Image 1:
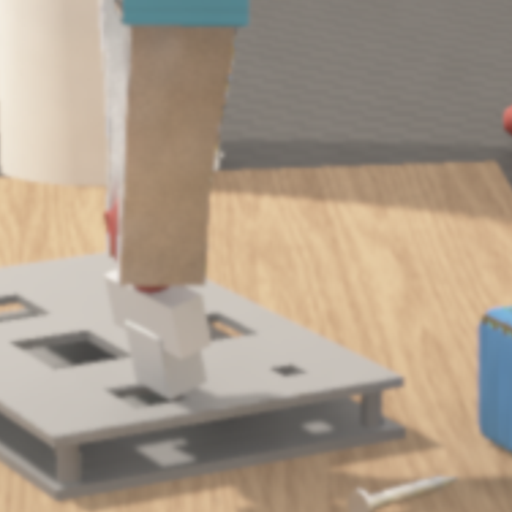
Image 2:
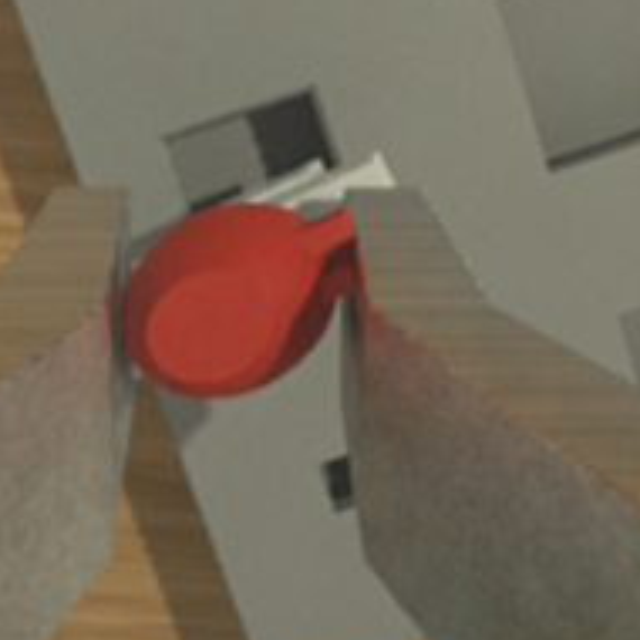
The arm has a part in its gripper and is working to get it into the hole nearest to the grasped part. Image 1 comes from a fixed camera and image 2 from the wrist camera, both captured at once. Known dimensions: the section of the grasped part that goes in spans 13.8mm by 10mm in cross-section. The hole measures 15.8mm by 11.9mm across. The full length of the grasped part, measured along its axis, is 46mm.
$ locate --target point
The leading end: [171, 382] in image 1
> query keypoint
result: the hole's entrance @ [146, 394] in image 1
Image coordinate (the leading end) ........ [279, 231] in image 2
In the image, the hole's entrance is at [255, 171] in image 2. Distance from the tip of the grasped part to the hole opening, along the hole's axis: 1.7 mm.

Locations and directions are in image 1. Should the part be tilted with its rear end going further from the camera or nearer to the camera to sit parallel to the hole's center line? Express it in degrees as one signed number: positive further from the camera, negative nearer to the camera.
10
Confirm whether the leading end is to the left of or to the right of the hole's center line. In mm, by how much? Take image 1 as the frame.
Right, 5.6 mm
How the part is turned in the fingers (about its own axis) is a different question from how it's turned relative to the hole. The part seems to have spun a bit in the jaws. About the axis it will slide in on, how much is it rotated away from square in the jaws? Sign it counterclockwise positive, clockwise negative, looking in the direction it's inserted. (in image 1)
26°
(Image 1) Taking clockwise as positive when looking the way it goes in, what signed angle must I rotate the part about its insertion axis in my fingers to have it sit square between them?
26°
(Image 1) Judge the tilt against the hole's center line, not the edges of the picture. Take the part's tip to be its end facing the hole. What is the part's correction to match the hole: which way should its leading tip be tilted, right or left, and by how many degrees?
Left, 8 degrees
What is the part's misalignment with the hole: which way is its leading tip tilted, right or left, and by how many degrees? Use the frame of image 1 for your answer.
Right, 8 degrees
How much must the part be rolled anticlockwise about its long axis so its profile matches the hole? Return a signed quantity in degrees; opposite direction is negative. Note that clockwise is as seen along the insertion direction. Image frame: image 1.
-8
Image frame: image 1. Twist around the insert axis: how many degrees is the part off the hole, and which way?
8°, counterclockwise
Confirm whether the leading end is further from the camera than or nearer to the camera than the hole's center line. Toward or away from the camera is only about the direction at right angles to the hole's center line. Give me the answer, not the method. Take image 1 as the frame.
Further
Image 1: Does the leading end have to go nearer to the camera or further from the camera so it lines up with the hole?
Nearer
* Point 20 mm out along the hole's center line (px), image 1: [144, 307]
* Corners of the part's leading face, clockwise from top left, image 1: [138, 381], [172, 365], [205, 382], [170, 399]
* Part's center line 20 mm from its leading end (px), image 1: [156, 303]
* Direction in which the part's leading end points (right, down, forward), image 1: [0.16, 0.90, 0.40]
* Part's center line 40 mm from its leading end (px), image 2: [221, 310]
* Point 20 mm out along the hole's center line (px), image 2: [264, 231]
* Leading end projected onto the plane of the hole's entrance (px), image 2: [278, 226]
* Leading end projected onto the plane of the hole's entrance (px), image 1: [171, 389]
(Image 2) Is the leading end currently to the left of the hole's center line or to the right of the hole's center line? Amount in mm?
Right, 1.3 mm
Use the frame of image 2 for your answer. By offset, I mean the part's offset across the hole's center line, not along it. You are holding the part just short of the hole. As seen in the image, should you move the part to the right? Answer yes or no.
No
